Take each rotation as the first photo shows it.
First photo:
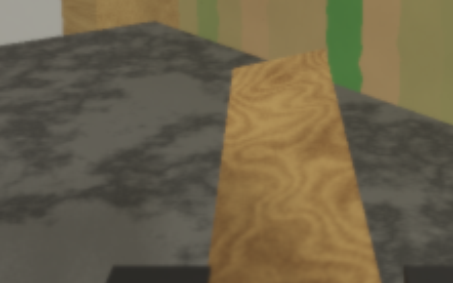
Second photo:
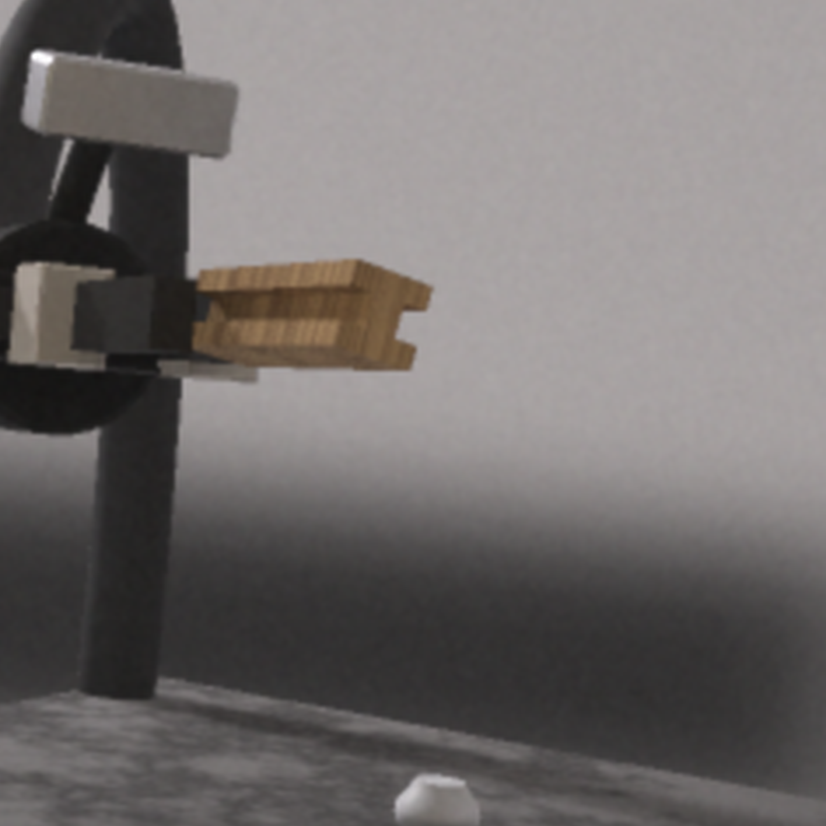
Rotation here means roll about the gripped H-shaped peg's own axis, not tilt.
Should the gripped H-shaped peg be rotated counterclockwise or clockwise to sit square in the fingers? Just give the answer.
clockwise
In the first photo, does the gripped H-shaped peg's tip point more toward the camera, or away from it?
away
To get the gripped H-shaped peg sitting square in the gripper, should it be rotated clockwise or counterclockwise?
clockwise
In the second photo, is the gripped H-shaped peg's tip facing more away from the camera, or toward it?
toward
